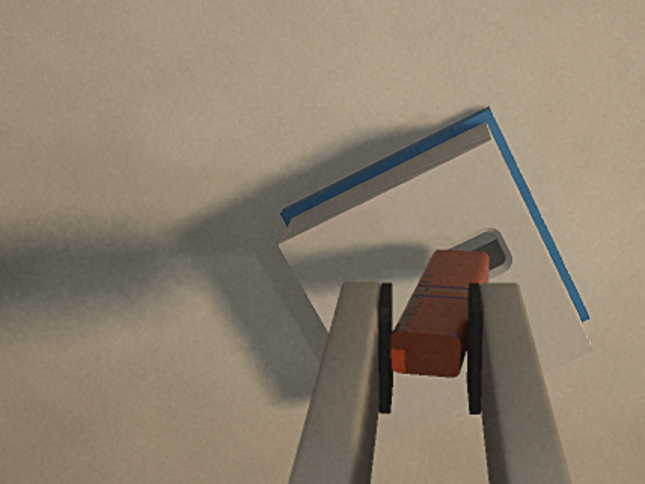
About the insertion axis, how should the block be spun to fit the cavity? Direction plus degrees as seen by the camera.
CCW 26.6°

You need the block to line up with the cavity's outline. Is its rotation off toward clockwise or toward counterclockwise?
It's off toward clockwise.

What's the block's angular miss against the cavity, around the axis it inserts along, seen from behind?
26.6 degrees clockwise

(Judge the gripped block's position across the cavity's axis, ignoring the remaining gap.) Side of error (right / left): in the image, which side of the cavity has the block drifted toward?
Left

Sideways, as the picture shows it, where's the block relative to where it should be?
Too far left

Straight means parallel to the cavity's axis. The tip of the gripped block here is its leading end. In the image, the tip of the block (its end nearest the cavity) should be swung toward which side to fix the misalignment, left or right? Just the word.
left

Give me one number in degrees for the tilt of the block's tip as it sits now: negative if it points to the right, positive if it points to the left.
-10.0°

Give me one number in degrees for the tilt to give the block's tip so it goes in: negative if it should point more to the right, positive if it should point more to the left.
+10.0°

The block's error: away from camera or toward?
Toward the camera.
